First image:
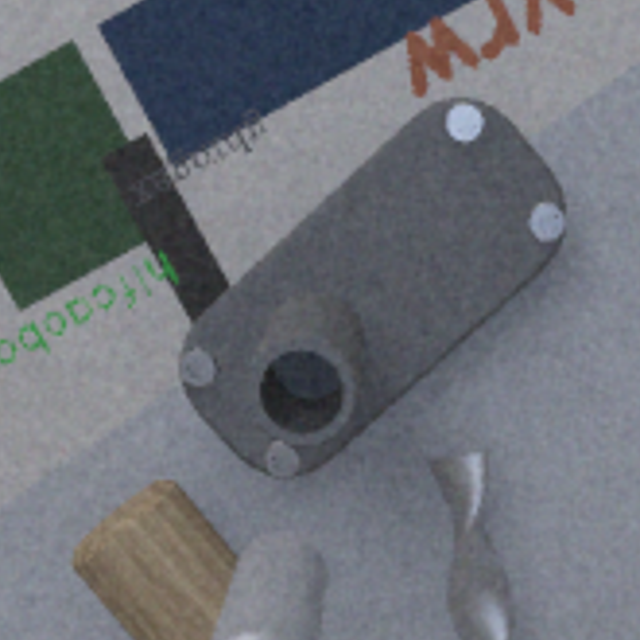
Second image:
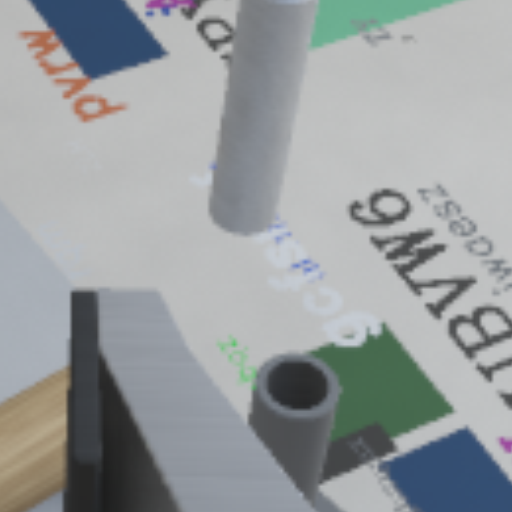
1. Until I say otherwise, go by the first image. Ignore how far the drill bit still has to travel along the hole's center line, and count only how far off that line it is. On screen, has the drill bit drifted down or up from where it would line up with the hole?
Down
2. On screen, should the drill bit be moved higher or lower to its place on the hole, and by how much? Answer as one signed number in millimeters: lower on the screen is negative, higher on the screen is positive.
+14.2 mm
